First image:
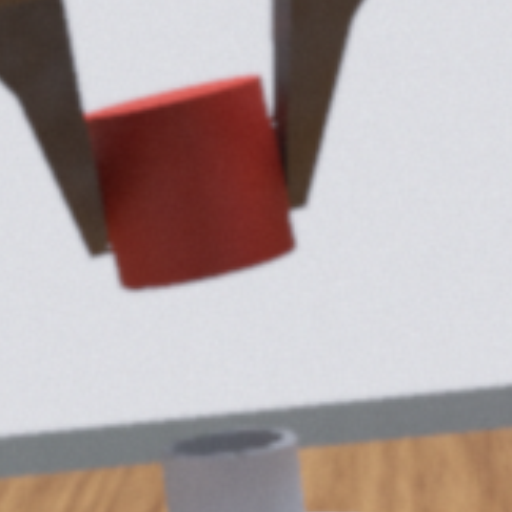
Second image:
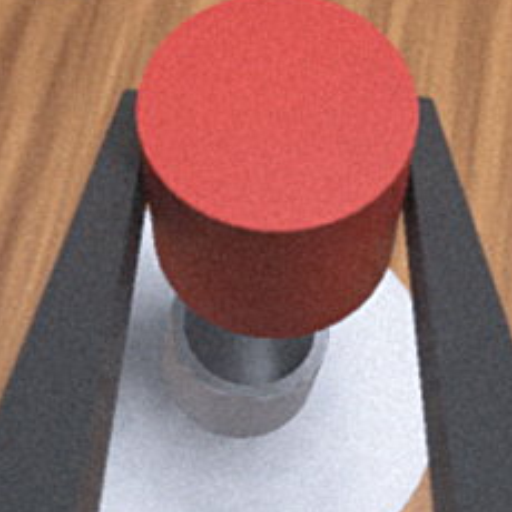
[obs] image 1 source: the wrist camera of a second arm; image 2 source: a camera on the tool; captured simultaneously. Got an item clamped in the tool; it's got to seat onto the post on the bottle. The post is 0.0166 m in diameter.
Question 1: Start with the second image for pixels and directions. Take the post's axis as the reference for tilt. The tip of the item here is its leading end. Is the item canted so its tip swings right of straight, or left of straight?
Right
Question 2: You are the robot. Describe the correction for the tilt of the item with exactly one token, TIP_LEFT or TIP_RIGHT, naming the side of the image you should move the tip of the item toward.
TIP_LEFT
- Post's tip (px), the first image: [228, 442]
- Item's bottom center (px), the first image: [208, 268]
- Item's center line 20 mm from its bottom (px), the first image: [171, 98]
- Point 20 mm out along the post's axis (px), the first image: [209, 277]
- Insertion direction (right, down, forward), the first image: [0.12, 0.94, 0.32]
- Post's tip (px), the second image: [250, 323]
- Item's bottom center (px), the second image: [274, 228]
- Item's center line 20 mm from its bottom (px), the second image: [277, 108]
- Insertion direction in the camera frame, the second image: [-0.11, 0.47, 0.87]
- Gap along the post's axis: 0.0210 m
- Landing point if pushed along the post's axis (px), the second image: [249, 322]
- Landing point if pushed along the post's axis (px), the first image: [227, 442]
